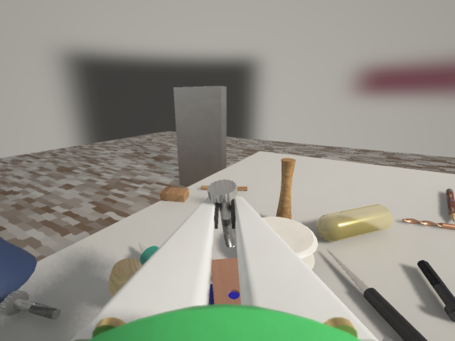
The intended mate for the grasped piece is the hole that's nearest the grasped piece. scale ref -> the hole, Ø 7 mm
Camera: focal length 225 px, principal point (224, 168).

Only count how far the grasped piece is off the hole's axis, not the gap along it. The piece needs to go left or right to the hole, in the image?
Right
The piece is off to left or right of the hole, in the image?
Left
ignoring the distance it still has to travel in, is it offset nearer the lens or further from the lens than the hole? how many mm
further from the lens, 1.8 mm
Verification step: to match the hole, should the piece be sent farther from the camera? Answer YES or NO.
NO
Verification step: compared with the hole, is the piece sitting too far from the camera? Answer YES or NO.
YES
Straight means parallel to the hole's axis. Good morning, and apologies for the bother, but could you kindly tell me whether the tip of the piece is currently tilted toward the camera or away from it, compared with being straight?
Away
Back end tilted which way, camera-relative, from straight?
Toward the camera.
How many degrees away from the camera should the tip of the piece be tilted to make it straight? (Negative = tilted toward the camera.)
-11°
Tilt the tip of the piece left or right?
Left
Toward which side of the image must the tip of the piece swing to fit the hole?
Left
